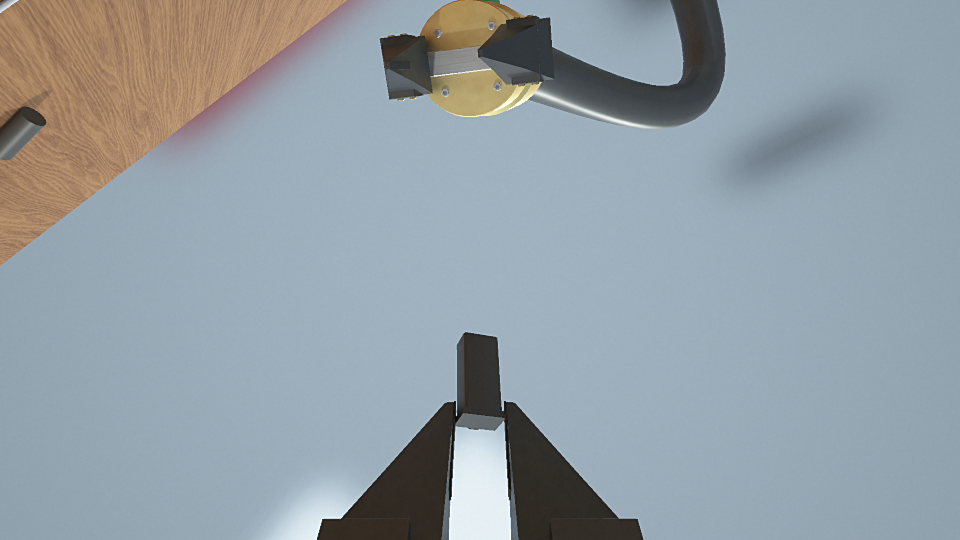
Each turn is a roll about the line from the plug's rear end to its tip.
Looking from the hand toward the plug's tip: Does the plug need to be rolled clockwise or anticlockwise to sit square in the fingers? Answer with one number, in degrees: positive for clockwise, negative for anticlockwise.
-19
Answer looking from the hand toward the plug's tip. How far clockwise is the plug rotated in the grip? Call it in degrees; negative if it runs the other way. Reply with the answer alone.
19
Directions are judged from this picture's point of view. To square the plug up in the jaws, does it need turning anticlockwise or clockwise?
Anticlockwise
